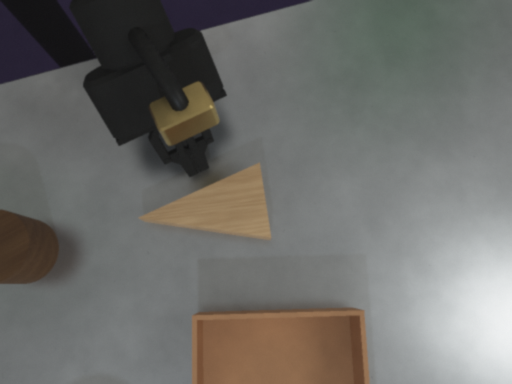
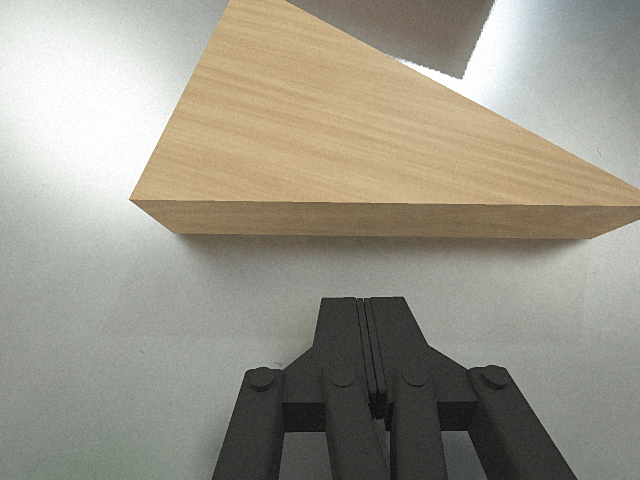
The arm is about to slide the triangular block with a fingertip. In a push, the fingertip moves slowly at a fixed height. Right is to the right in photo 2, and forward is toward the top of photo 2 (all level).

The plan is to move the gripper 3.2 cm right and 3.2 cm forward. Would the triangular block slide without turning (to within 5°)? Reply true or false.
false

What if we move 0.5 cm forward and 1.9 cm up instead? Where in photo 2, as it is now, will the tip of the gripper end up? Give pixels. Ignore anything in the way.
[370, 279]

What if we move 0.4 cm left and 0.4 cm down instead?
[346, 311]
